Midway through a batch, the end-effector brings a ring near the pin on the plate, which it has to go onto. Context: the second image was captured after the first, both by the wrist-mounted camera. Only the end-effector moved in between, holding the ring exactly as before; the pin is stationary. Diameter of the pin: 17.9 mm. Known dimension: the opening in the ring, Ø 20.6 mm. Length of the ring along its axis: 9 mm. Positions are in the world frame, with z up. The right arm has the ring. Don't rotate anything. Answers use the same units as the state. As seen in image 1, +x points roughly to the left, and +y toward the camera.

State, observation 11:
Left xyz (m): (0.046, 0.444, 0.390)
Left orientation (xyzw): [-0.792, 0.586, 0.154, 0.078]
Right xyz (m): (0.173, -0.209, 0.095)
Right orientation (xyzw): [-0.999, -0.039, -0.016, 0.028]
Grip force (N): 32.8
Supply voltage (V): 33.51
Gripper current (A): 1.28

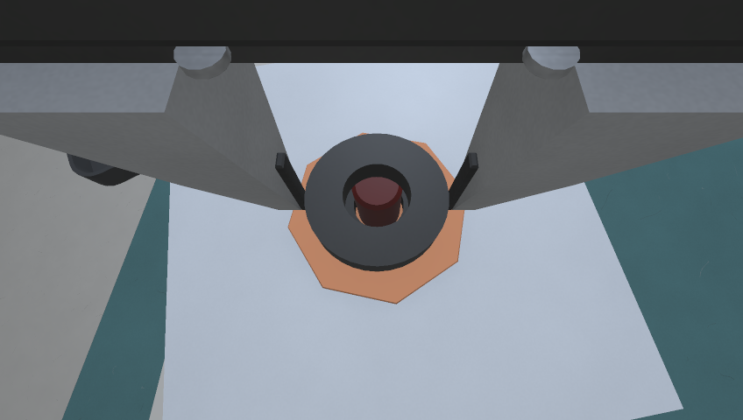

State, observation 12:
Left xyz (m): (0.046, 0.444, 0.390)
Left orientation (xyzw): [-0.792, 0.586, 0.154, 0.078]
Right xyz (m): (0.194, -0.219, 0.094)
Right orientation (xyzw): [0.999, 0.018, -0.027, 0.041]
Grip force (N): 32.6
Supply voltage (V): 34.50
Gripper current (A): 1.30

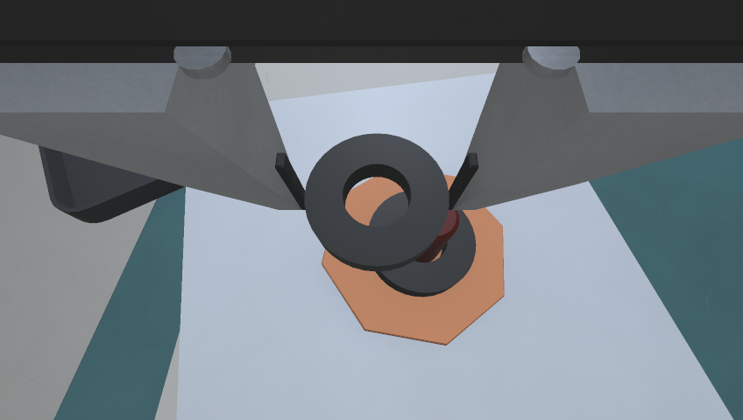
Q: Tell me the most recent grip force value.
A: 32.6 N

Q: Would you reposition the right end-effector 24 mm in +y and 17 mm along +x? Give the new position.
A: (0.211, -0.195, 0.094)
